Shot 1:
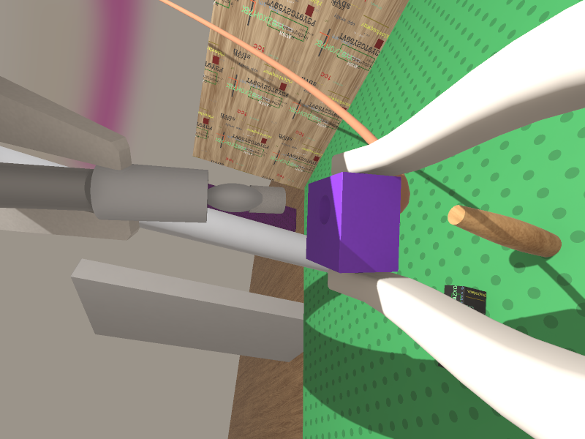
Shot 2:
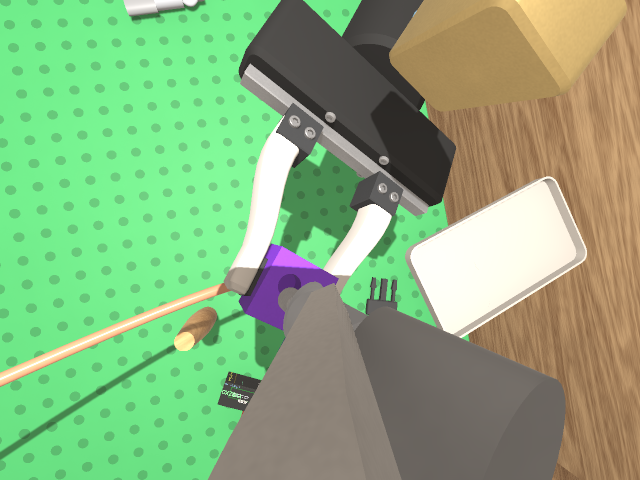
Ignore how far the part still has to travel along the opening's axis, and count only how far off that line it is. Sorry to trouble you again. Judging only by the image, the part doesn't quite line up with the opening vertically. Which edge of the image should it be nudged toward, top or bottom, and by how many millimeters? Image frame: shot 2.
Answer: Top, 1.8 mm
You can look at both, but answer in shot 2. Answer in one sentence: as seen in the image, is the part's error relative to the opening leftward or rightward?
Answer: Its error is leftward.
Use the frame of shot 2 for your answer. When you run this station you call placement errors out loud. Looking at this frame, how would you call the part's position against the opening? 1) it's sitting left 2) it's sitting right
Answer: 1
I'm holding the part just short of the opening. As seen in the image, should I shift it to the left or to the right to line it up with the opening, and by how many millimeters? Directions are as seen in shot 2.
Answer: To the right, 3.7 mm
